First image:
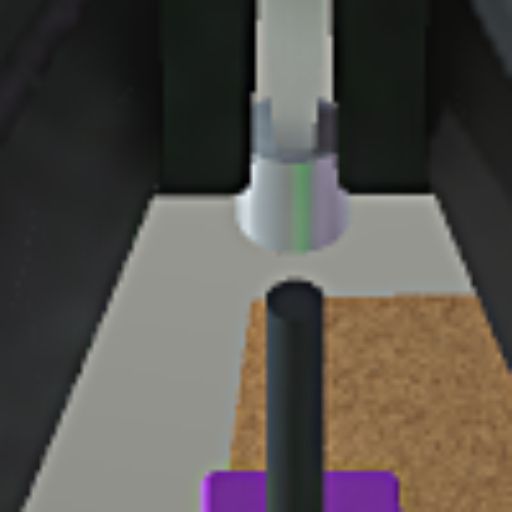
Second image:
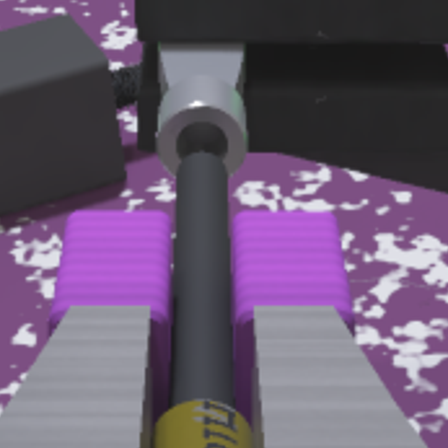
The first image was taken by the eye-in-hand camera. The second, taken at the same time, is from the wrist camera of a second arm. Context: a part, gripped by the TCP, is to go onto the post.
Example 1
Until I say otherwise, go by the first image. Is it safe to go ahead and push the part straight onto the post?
Yes. It's lined up and straight, so guide it straight on.
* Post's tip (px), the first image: (294, 299)
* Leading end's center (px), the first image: (294, 218)
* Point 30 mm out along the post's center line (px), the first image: (294, 0)
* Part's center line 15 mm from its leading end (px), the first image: (294, 68)
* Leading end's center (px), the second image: (202, 145)
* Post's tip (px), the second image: (201, 175)
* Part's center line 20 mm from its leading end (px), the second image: (202, 84)
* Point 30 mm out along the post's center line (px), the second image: (201, 80)
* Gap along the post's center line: 8.4 mm
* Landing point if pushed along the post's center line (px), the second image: (202, 175)
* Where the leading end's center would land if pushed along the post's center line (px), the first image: (294, 299)
